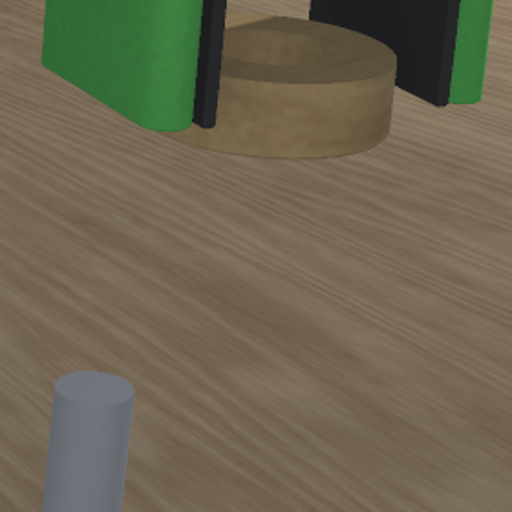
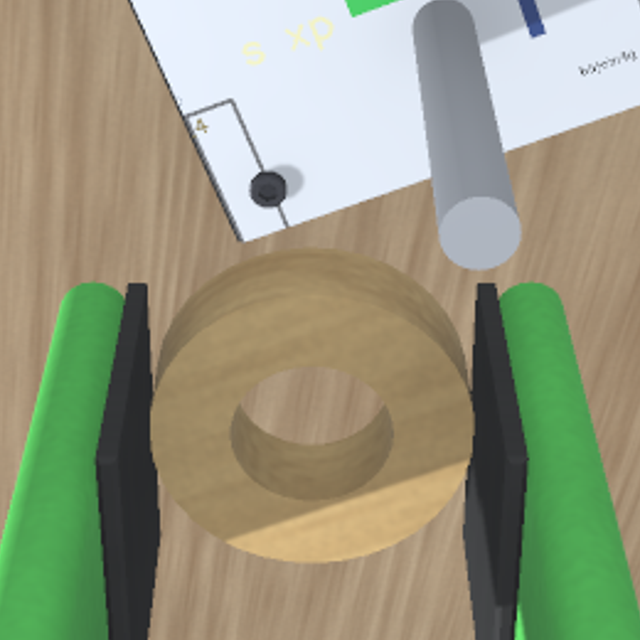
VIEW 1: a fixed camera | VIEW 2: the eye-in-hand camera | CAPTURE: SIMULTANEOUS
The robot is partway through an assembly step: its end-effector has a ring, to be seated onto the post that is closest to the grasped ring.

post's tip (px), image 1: [94, 388]
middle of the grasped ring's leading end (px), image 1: [263, 120]
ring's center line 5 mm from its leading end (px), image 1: [268, 64]
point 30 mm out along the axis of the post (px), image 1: [131, 51]
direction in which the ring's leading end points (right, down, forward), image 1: [-0.12, 0.96, 0.25]
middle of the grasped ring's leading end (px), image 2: [311, 380]
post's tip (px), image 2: [480, 233]
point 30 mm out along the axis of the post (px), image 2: [516, 434]
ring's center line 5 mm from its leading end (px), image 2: [311, 421]
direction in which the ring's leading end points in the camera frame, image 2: [0.00, -0.49, 0.87]
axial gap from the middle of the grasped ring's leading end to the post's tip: 23 mm
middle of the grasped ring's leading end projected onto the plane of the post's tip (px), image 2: [314, 235]
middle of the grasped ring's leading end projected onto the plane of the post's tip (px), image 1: [232, 365]
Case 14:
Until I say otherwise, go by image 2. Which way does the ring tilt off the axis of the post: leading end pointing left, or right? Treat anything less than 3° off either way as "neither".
neither
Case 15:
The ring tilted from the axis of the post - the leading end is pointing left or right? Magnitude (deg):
0°
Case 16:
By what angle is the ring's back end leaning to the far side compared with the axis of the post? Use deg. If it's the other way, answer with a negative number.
2
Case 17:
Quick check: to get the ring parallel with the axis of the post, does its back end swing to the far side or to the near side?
near side
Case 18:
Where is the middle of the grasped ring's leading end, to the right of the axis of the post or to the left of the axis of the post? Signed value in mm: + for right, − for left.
-14
